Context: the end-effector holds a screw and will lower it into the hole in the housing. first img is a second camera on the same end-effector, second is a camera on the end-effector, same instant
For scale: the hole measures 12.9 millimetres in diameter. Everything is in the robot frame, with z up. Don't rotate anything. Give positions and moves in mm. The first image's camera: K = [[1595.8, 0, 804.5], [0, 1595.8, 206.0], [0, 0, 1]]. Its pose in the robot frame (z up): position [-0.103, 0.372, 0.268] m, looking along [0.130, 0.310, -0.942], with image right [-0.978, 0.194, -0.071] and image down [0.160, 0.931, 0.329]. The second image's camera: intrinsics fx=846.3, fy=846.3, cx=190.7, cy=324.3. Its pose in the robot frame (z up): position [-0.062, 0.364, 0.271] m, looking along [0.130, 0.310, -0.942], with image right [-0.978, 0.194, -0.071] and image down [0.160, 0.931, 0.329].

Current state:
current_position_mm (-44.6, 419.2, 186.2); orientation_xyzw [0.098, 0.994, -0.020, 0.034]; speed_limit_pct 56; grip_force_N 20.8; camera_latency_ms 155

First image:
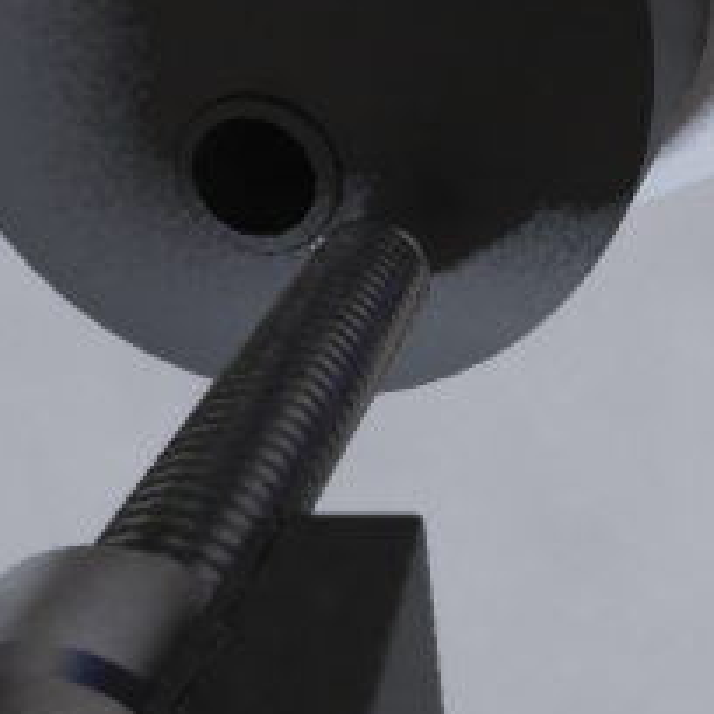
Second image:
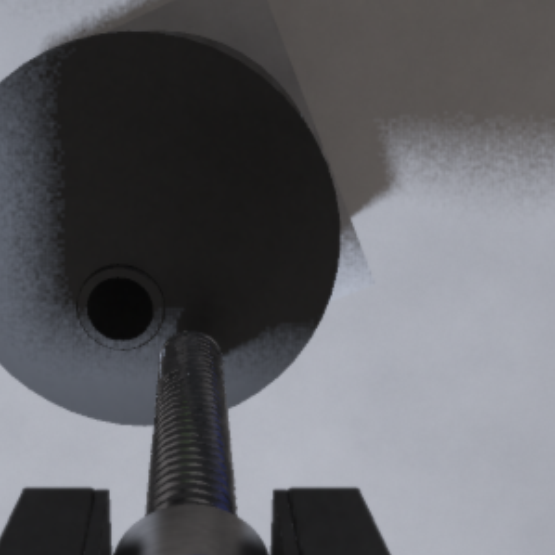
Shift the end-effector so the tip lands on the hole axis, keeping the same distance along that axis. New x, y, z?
(-32.0, 409.8, 186.2)
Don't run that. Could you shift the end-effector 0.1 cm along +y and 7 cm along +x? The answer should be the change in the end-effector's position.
(70.0, 1.0, 0.0)
